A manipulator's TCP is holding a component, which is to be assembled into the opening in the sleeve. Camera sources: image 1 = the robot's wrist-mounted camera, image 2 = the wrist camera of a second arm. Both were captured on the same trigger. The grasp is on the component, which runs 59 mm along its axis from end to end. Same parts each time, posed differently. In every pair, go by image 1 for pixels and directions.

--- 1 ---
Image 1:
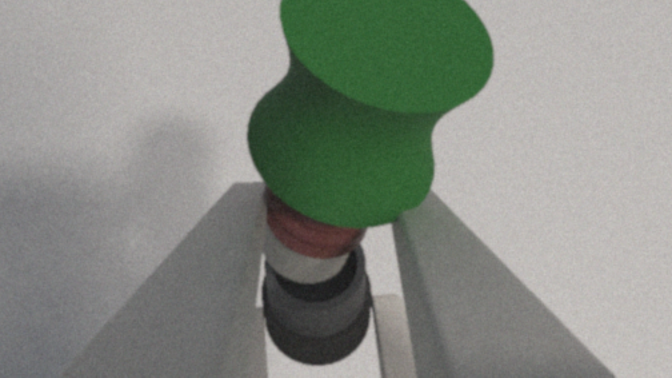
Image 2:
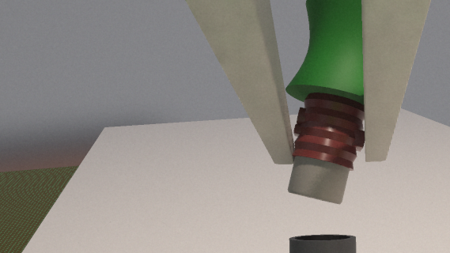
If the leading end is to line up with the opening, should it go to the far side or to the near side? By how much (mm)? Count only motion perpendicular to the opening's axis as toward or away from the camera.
far side, 3 mm

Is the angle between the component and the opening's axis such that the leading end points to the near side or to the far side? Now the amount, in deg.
near side, 3°

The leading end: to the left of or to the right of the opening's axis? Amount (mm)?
left, 2 mm

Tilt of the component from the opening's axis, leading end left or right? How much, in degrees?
left, 14°
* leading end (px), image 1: (303, 244)

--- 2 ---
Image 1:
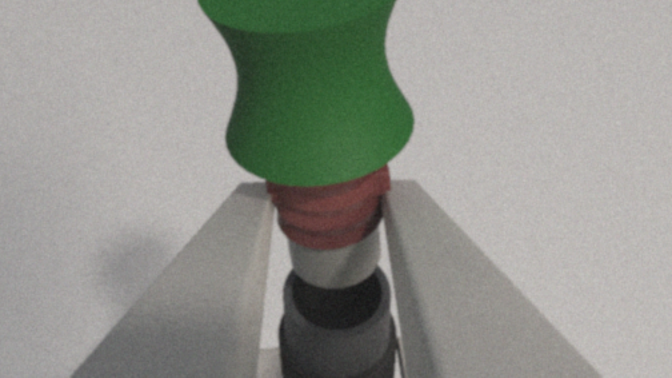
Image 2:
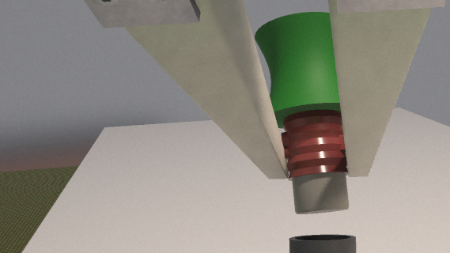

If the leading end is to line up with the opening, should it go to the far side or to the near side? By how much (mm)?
near side, 2 mm

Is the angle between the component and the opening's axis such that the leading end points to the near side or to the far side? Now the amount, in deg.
near side, 5°

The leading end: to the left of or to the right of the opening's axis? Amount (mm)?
0 mm

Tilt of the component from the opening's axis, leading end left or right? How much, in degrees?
right, 5°
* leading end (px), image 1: (336, 255)

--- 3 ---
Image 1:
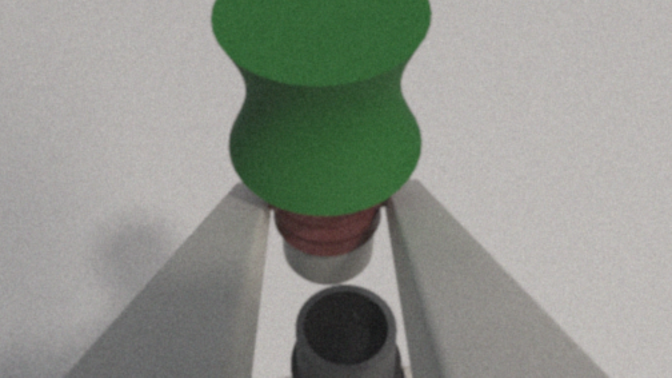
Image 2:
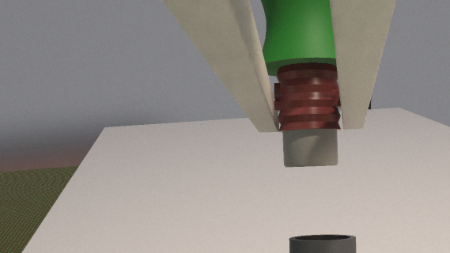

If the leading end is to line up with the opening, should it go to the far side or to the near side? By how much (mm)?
near side, 2 mm

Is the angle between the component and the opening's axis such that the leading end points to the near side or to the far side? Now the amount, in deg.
far side, 3°

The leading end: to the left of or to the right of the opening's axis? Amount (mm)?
left, 3 mm

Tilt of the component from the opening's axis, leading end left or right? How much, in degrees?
0°
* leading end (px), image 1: (328, 248)

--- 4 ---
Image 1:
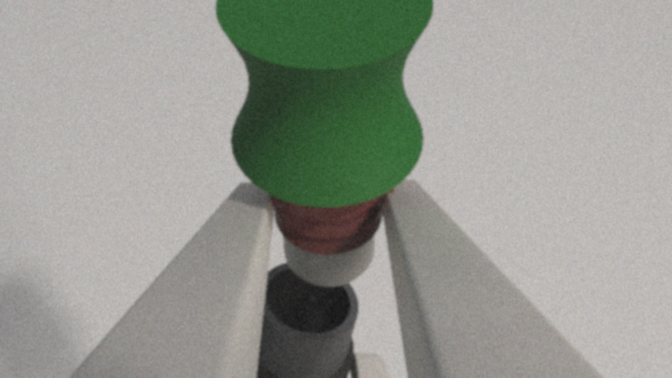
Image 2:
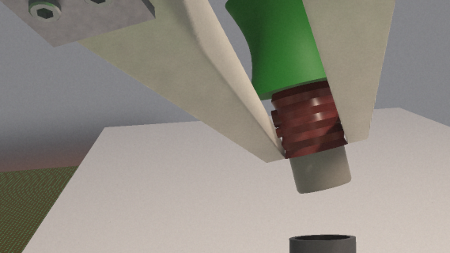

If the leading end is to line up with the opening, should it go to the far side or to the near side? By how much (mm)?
far side, 2 mm

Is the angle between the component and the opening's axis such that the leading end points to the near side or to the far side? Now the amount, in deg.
far side, 10°

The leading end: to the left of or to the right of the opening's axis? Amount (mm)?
right, 2 mm

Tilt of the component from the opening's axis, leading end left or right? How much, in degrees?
right, 10°
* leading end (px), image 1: (329, 250)

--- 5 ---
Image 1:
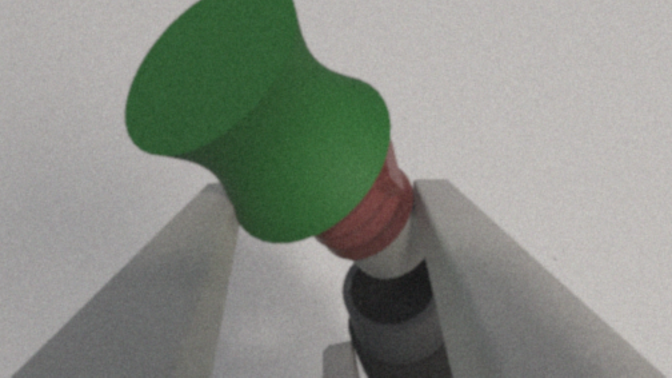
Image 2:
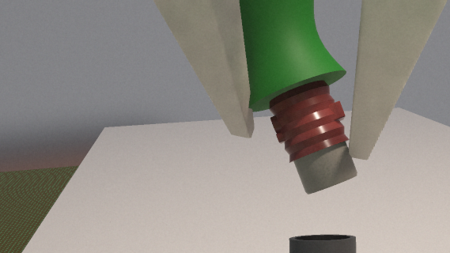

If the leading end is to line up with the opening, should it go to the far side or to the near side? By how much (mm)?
far side, 1 mm

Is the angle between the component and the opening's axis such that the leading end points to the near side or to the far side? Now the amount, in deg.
far side, 1°

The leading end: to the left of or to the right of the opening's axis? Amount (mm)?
right, 3 mm

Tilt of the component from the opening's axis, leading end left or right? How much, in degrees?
right, 20°
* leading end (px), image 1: (394, 237)
